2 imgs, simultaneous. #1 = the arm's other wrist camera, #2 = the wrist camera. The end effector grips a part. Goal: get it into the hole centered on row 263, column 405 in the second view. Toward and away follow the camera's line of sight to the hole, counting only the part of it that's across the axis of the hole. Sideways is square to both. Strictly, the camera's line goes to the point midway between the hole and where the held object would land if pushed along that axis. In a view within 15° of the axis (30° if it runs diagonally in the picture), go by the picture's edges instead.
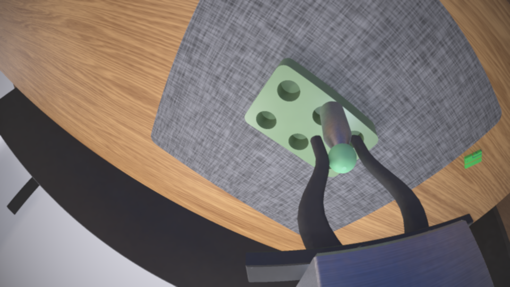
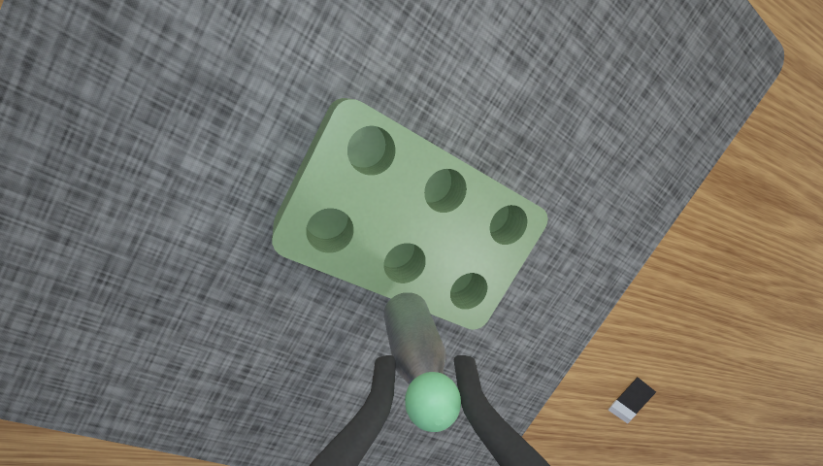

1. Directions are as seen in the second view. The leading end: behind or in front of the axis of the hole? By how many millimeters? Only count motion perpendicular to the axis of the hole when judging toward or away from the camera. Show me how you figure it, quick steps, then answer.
The second view: leading end at (405, 311), hole at (405, 263)
The first view: leading end at (331, 111), hole at (323, 116)
Let g be the gap along the axis, d the offset away from the second view's camera, and s the offset to the right in the second view
s ≈ -11.2 mm
In the second view it looks 17.8 mm out along the axis: 0.46 g + 0.88 d + 0.05 s = 17.8
In the first view it looks -3.7 mm out along the axis: 0.49 g - 0.82 d + 0.3 s = -3.7
Solving: g = 18.3 mm, d = 11.3 mm
So: 11.3 mm behind

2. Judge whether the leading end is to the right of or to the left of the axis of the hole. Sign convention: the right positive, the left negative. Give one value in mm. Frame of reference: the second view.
-11.2

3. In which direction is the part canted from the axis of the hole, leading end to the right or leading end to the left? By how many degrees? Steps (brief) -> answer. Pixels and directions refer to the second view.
Leading end at (405, 311)
50 mm back along its center line: (428, 388)
If it were straight, that would be at (445, 385)
The difference has a component of 15.4 px to the left
At about 3.02 px/mm, that's 15.4 / 3.02 = 5.1 mm
Its rear end leans asin(5.1 / 50) = 6° that way, so its leading end points to the right
So: 6 deg right
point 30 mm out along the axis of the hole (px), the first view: (322, 134)
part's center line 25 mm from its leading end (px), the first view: (335, 129)
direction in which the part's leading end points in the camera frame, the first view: [0.17, -0.61, 0.78]
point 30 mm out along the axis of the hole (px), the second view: (424, 291)
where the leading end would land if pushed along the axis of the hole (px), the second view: (395, 293)
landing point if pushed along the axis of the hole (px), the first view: (331, 102)

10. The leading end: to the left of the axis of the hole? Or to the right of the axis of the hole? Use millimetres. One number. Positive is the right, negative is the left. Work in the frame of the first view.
7.1

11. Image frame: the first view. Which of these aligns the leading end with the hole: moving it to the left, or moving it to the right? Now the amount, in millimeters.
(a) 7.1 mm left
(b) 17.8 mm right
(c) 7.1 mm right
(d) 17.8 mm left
a
